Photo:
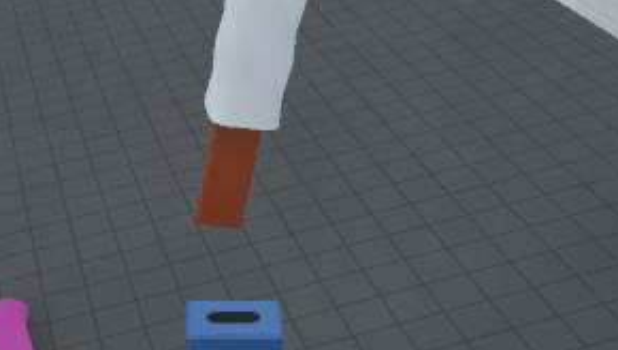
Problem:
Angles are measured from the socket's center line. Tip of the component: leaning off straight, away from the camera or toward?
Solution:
Toward
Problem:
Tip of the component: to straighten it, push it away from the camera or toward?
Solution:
Away
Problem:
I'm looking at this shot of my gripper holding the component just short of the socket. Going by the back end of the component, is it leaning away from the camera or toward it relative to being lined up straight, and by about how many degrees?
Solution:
Away from the camera, 4.0°
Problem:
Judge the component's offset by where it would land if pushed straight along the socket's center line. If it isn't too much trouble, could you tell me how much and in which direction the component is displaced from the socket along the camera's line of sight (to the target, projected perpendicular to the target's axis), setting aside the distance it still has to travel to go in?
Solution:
2 mm away from the camera
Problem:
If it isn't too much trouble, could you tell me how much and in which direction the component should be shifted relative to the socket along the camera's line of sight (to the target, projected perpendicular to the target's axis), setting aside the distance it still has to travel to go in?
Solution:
2 mm toward the camera
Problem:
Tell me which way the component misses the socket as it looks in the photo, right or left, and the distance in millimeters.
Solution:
Left, 2 millimeters
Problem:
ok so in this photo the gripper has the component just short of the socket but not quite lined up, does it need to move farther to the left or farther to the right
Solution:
farther to the right
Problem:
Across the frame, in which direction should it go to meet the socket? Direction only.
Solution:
right
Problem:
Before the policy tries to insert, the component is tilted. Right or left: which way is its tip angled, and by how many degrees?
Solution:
Left, 9.6 degrees
